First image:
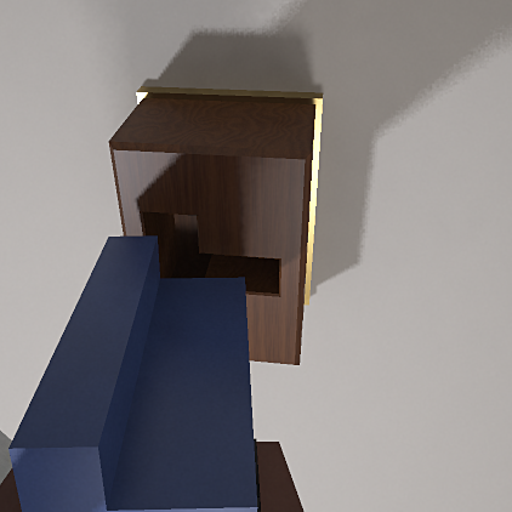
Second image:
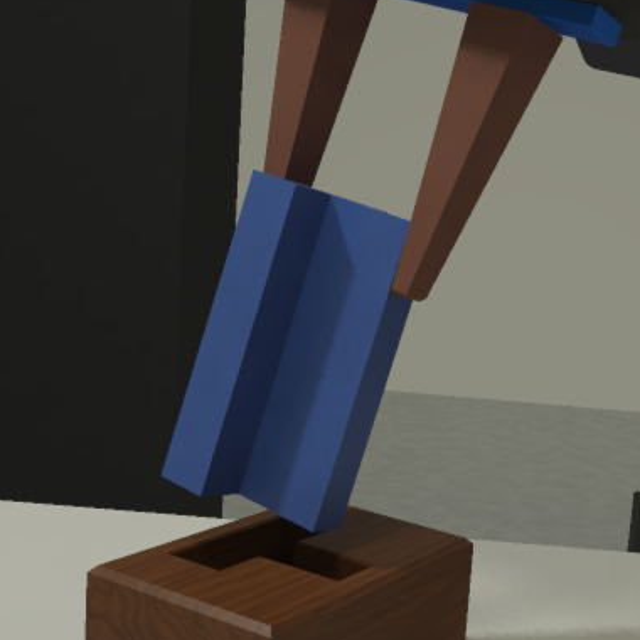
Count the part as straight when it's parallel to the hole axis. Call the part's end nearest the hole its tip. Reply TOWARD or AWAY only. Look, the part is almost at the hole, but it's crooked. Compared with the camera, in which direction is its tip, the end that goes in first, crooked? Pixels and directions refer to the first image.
AWAY

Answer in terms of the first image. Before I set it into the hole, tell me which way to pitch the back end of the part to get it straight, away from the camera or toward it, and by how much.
Away from the camera by 12°

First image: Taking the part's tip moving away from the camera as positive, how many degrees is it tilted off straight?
12°

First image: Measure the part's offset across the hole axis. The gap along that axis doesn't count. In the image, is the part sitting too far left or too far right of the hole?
Left

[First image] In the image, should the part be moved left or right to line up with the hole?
Right

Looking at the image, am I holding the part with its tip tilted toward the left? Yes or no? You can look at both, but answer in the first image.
Yes
